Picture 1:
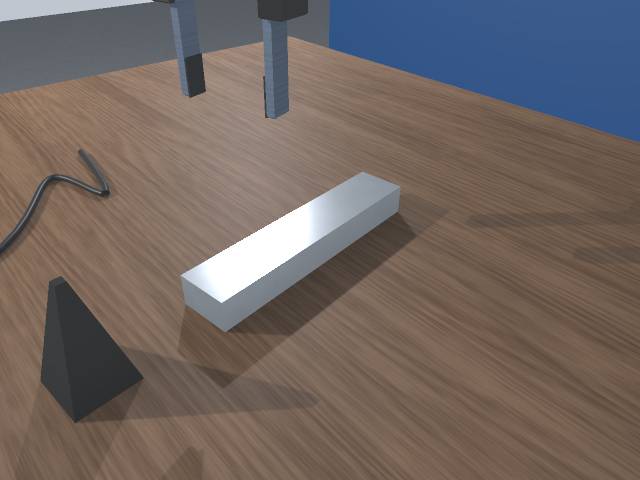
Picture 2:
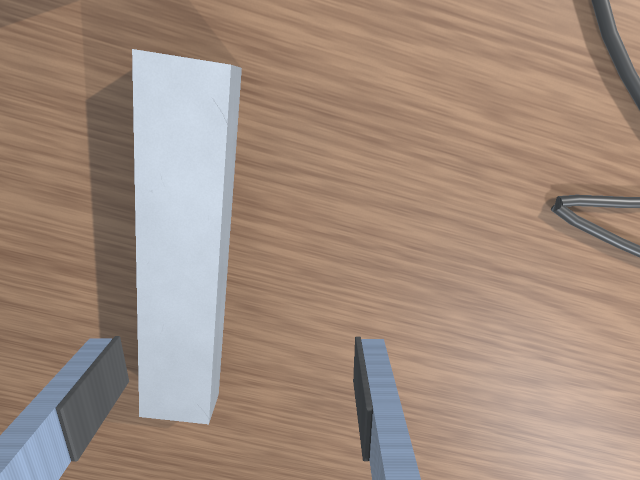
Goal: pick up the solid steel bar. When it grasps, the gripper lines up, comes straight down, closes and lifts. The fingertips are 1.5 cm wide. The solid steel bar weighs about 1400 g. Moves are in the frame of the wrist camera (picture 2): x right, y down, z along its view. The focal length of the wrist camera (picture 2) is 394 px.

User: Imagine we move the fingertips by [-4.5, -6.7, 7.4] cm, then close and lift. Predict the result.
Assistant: It swings in the fingers, since they grip too far from its center of mass.

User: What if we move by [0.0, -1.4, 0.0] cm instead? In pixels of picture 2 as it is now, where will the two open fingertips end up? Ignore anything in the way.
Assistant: [125, 307] and [353, 307]

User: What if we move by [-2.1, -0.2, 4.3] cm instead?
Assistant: [125, 320] and [288, 320]
